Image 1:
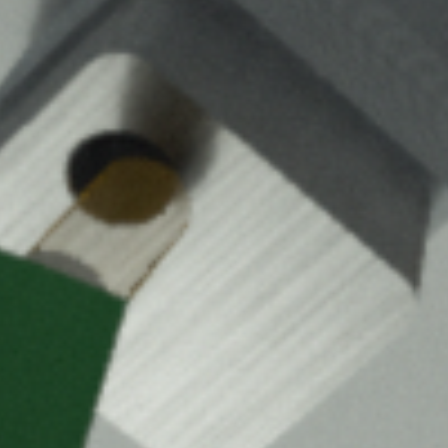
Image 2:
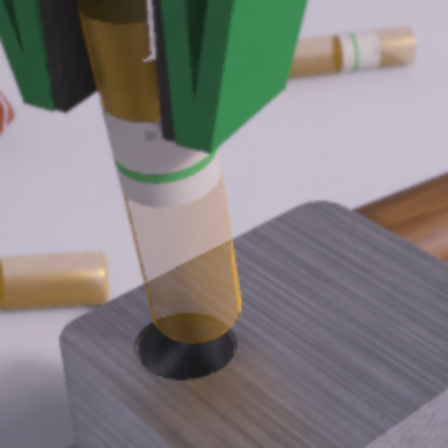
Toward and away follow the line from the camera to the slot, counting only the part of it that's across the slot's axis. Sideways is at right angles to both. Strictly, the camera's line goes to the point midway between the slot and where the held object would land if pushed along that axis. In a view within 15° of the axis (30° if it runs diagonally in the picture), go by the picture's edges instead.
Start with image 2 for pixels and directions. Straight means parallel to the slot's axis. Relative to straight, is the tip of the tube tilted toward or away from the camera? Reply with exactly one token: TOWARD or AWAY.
AWAY

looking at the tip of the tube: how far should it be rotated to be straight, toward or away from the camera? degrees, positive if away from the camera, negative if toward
-7.4°

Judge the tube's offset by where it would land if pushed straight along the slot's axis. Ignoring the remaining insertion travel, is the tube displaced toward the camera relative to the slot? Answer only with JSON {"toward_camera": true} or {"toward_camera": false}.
{"toward_camera": false}

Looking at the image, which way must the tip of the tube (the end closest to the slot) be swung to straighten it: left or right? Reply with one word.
left

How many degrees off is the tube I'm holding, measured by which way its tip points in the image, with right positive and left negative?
5.4°

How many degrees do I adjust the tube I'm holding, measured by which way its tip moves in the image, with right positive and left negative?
-5.4°

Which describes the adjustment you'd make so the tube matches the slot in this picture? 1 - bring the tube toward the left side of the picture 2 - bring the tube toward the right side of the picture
1
